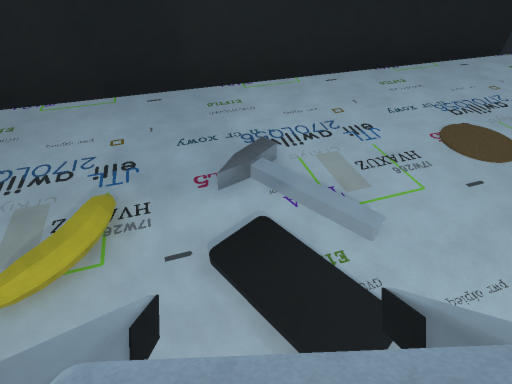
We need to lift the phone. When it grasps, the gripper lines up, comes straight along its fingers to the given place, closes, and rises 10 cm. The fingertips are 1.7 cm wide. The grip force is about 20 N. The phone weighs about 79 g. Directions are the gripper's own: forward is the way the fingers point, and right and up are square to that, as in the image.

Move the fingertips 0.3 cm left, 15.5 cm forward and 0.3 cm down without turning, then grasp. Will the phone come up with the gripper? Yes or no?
No
